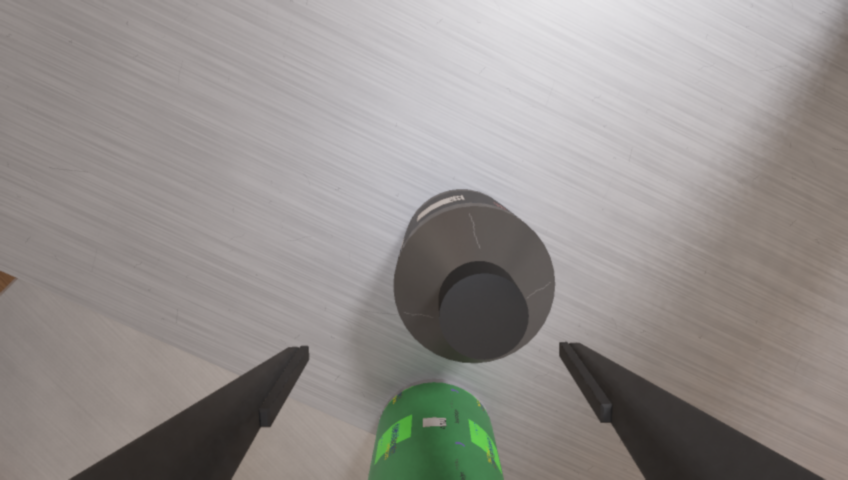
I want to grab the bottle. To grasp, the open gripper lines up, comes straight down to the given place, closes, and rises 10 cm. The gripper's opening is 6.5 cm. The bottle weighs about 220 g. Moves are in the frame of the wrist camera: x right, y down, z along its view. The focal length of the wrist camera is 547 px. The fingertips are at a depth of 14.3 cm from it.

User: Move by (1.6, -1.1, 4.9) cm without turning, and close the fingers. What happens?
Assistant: It's held firmly, and lifts cleanly.

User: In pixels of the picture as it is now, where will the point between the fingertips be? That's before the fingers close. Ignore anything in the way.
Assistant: (477, 290)

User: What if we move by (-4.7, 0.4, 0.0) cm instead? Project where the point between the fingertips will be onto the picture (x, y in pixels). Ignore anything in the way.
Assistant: (255, 367)

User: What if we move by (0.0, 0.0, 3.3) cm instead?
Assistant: (431, 329)

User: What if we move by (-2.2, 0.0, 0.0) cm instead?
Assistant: (351, 350)

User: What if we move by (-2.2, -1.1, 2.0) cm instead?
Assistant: (357, 298)

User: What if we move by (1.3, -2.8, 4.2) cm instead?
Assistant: (470, 242)

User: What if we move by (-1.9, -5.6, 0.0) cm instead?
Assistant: (361, 137)

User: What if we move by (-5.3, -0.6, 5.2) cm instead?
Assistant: (282, 304)
